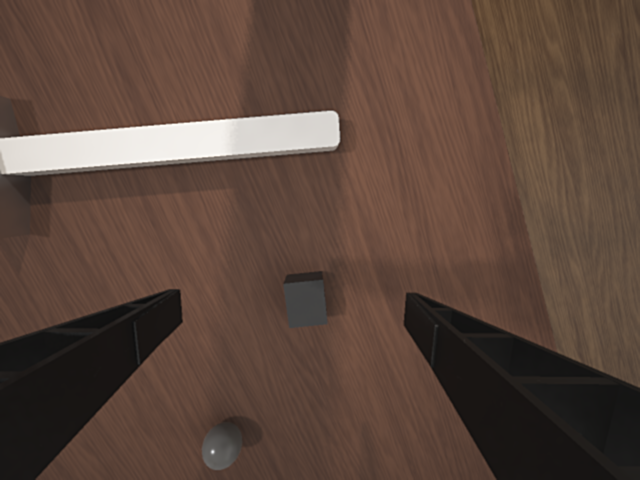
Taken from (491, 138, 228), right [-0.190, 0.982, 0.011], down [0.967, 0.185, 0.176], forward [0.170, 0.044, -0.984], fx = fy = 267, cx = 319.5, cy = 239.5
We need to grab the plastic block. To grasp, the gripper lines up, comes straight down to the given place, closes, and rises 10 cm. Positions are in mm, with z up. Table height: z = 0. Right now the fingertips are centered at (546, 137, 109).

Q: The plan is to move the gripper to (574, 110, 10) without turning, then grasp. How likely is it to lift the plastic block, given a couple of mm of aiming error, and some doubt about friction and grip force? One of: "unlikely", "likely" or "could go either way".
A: could go either way

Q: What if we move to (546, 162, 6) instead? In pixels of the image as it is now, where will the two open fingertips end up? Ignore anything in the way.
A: (271, 260) and (393, 262)

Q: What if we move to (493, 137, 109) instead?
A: (194, 193) and (433, 198)

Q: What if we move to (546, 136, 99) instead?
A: (188, 297) and (395, 300)

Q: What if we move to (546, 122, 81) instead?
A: (179, 280) and (362, 283)

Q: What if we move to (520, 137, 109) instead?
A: (187, 252) and (418, 256)
